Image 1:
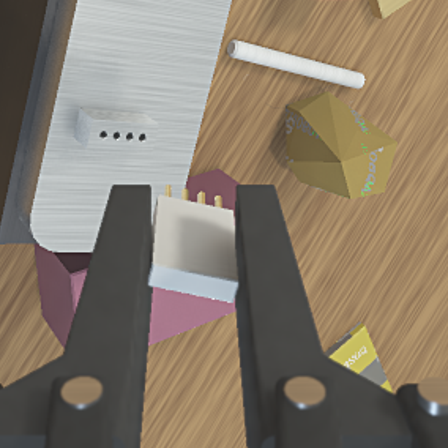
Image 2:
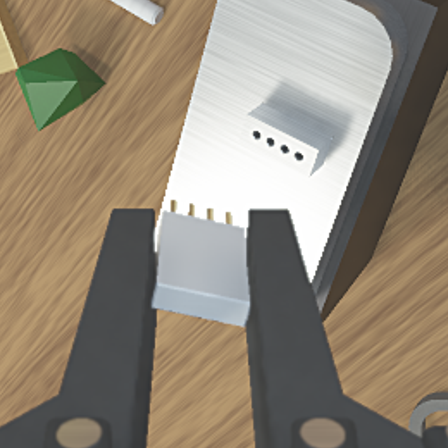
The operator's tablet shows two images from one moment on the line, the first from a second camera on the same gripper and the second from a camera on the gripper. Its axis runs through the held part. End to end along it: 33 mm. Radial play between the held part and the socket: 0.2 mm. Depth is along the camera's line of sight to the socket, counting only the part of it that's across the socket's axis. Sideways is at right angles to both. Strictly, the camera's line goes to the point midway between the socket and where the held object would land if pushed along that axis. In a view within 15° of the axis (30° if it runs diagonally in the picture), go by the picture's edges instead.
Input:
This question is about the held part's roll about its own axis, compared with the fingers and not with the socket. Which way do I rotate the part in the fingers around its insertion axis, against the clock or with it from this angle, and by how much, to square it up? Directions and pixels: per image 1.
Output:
Against the clock, 13°
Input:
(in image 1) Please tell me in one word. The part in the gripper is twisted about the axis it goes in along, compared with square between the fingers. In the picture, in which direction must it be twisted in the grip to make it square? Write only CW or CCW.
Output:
CCW
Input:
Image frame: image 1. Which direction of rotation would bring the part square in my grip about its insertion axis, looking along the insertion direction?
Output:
Counterclockwise
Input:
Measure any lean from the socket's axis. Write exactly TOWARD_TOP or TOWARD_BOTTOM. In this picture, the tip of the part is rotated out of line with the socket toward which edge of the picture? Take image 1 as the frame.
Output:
TOWARD_TOP
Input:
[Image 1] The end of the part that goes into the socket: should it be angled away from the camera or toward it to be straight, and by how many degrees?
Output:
Toward the camera, 21°
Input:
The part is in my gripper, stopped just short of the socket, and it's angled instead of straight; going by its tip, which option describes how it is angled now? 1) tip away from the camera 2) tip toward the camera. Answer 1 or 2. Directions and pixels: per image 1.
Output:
1
